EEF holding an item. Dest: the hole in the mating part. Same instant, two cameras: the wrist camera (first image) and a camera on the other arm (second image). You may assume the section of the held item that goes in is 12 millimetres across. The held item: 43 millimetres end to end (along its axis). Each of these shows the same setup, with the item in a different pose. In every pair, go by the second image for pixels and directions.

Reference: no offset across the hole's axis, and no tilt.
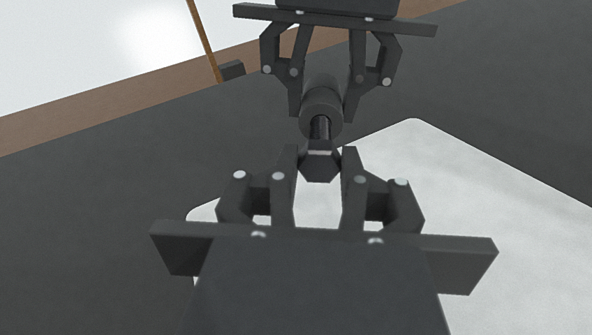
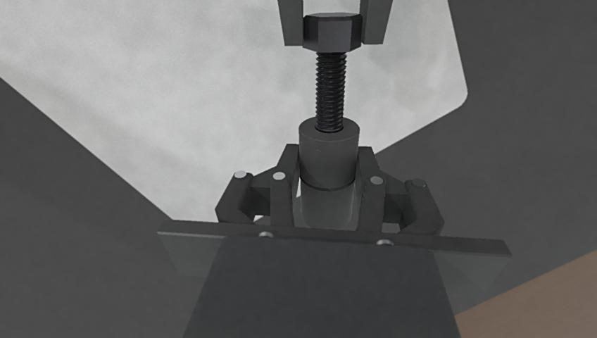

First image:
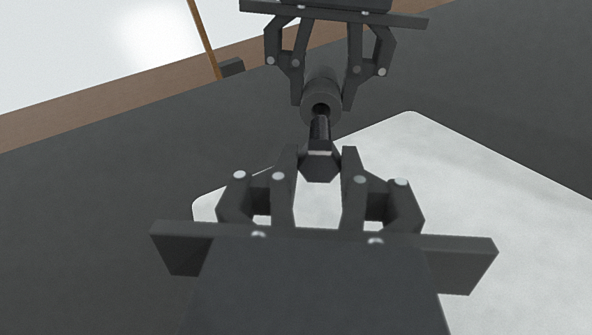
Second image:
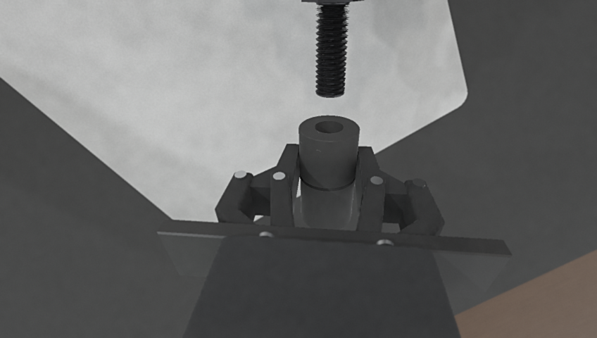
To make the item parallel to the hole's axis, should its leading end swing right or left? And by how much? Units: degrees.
0°
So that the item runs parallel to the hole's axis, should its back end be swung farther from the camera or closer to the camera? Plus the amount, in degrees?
0°
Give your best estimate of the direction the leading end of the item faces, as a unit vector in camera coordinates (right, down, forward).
[0.02, 0.84, 0.54]
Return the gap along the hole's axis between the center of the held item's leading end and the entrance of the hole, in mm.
15 mm

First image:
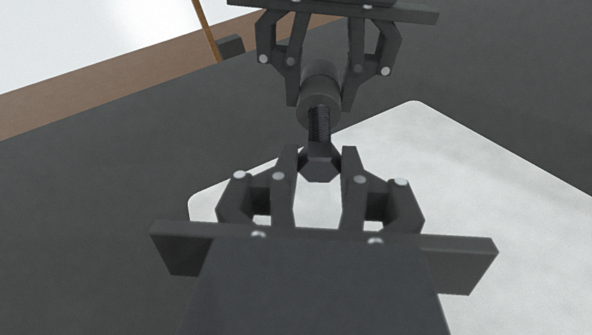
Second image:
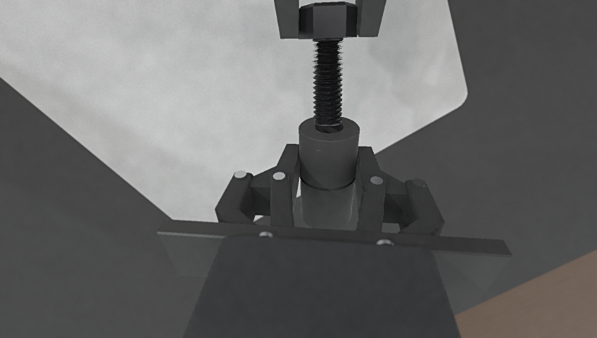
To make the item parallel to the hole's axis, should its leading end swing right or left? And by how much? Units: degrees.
left, 2°
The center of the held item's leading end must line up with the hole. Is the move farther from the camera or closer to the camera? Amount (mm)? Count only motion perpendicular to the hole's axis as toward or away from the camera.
farther, 4 mm
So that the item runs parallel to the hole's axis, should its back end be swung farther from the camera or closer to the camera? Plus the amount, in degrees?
closer, 9°
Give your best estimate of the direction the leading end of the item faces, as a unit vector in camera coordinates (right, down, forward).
[0.03, 0.92, 0.40]
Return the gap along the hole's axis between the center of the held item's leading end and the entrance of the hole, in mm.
3 mm
